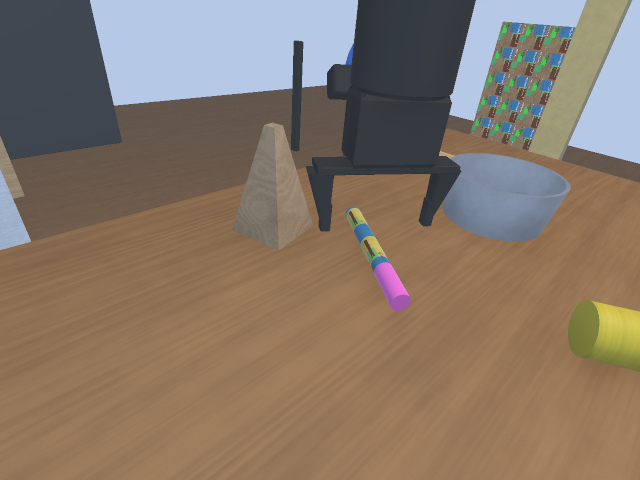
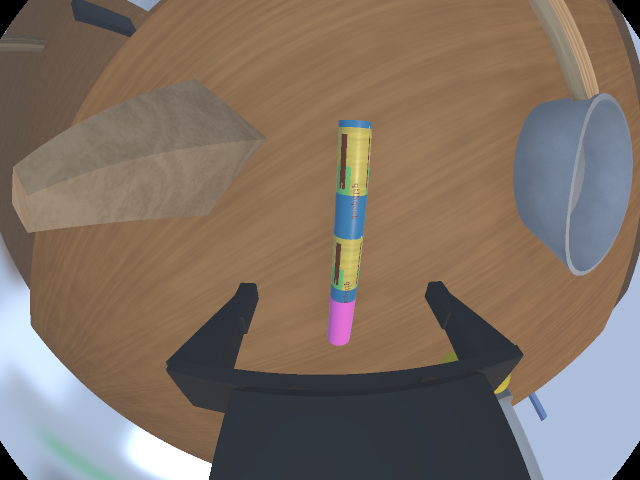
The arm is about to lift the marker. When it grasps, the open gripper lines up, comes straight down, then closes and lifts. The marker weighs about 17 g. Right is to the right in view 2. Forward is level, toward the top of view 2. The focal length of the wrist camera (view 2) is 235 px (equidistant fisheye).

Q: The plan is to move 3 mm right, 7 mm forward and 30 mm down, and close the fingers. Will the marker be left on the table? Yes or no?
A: No
